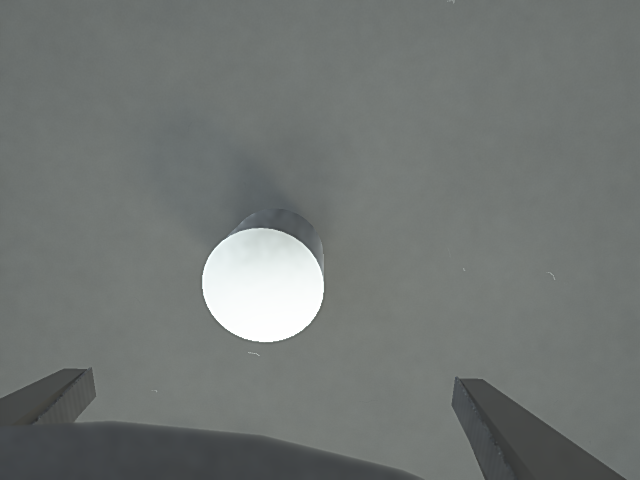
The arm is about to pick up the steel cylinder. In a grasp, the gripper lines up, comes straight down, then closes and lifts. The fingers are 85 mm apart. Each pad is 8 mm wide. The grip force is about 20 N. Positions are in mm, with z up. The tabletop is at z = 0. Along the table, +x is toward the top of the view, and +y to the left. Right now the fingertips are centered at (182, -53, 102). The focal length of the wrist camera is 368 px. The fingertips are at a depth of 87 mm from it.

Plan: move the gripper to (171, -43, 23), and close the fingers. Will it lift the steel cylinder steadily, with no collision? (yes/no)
yes
